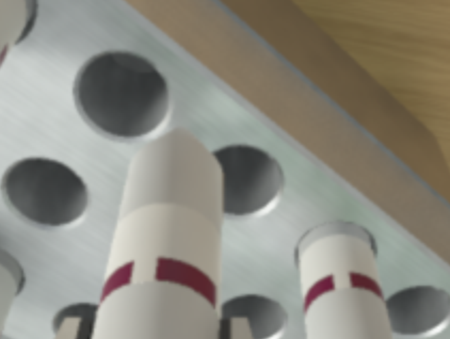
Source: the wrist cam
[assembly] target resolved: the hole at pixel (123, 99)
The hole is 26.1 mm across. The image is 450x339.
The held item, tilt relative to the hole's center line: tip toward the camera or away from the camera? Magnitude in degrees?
0 deg

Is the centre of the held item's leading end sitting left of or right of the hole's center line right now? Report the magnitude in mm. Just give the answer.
18.1 mm right

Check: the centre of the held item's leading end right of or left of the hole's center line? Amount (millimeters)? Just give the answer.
18.1 mm right

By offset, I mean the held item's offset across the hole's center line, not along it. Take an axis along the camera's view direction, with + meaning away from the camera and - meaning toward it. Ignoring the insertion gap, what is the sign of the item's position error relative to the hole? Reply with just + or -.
+
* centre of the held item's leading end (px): (180, 136)
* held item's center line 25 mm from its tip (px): (175, 184)
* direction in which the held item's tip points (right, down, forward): [0.00, -0.68, 0.73]
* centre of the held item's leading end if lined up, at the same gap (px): (121, 106)
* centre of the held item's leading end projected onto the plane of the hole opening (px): (182, 128)
